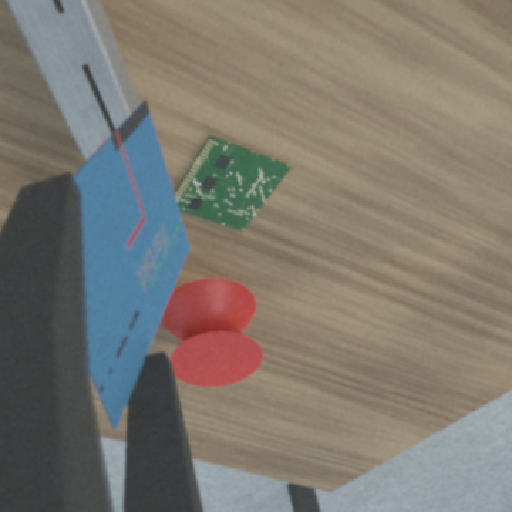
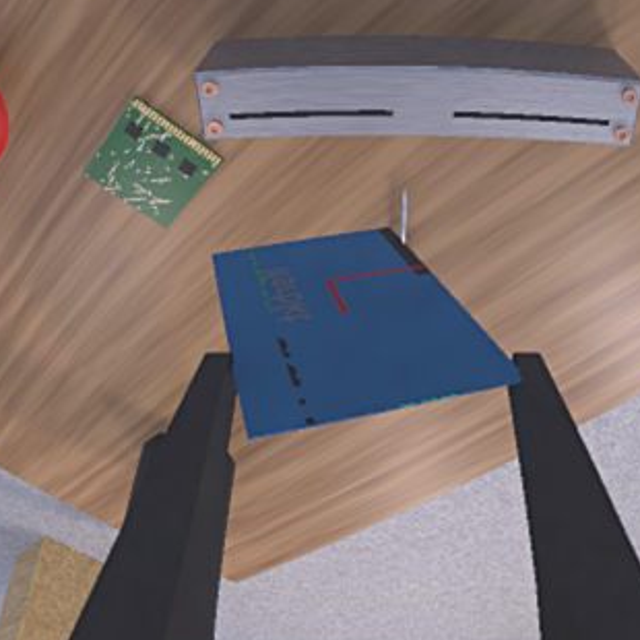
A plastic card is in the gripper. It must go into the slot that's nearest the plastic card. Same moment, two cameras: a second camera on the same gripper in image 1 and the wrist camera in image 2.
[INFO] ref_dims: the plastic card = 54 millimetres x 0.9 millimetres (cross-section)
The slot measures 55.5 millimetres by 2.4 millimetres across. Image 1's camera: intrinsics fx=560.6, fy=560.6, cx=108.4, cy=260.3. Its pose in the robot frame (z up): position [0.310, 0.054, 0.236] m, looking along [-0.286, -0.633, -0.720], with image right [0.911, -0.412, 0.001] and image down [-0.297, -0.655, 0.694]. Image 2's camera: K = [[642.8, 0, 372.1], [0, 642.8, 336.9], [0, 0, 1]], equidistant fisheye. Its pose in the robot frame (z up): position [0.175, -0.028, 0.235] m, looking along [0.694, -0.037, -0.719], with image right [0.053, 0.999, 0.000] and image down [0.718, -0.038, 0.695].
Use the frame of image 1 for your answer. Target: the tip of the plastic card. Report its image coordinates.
[168, 177]
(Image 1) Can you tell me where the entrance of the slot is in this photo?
[111, 126]
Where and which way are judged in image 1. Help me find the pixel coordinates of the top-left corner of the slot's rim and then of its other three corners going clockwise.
[81, 65], [87, 63], [137, 178], [131, 180]
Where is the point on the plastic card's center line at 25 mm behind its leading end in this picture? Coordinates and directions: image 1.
[149, 210]
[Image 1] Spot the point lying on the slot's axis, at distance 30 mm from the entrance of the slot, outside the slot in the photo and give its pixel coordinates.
[111, 169]
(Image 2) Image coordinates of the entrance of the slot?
[310, 113]
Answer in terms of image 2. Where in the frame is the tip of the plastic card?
[302, 240]
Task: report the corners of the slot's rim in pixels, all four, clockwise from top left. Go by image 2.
[229, 113], [393, 109], [393, 116], [229, 120]
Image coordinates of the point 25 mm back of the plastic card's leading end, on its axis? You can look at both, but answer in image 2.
[320, 274]
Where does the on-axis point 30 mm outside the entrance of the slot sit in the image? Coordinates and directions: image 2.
[302, 154]
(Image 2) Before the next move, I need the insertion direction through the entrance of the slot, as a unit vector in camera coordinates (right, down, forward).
[0.00, -0.70, 0.72]
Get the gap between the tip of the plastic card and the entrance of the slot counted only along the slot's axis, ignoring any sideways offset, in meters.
0.0454
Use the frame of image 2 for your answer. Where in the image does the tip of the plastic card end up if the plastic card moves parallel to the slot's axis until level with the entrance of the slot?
[313, 166]
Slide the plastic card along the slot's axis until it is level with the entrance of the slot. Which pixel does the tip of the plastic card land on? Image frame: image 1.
[159, 109]
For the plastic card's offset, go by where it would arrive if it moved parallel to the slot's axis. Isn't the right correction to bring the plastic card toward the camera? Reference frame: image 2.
Yes
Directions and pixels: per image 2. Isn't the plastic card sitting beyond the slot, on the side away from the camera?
Yes
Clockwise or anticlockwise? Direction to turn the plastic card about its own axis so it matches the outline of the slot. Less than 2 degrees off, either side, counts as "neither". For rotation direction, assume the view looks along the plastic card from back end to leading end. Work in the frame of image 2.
neither
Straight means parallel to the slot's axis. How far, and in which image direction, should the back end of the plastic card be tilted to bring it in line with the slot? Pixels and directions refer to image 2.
14° to the left
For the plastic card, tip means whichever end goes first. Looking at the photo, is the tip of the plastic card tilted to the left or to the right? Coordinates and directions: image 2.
To the left.
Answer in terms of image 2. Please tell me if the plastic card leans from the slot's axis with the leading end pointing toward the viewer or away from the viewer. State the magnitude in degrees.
17 degrees away
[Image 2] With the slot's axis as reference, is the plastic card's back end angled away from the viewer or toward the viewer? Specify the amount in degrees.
17 degrees toward
